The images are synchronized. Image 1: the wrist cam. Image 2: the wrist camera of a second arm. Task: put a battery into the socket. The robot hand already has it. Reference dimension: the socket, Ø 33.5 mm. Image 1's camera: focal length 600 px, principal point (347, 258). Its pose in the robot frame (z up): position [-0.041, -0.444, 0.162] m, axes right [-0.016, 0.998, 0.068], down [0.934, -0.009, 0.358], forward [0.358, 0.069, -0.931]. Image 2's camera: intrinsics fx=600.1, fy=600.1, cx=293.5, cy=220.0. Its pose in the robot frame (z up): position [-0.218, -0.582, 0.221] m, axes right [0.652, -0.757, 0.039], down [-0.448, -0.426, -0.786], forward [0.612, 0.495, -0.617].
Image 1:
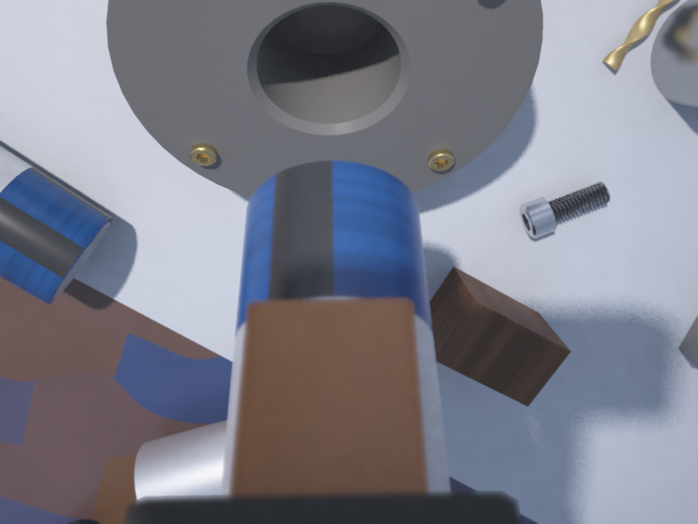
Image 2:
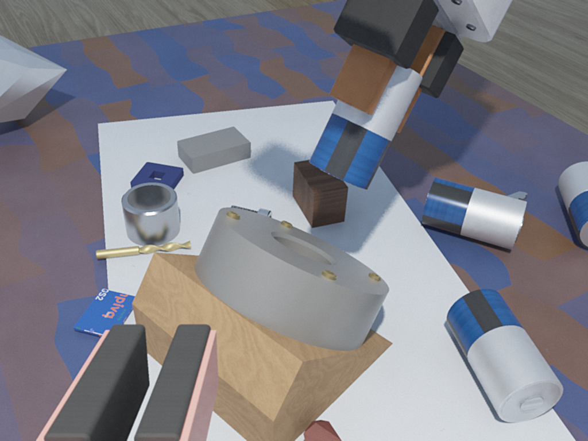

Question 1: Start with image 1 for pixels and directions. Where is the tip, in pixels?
(333, 218)
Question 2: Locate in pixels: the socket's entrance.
(329, 76)
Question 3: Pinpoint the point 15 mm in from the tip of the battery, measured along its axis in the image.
(333, 284)
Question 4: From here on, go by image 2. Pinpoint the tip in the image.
(337, 175)
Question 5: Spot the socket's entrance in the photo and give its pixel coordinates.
(303, 247)
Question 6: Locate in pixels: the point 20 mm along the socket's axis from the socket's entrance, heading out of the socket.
(320, 213)
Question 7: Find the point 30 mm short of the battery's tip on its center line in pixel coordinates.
(364, 121)
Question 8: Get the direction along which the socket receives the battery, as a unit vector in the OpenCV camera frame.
[-0.42, 0.90, 0.16]
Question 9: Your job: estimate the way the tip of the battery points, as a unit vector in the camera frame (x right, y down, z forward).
[-0.43, 0.89, 0.16]
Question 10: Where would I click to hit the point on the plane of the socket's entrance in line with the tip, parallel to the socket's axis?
(303, 247)
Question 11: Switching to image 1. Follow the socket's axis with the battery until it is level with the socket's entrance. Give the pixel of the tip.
(329, 76)
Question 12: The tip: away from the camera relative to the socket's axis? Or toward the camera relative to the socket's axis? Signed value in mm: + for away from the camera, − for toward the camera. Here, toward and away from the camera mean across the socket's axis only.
0.0
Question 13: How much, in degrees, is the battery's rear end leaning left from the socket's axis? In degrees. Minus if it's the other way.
1
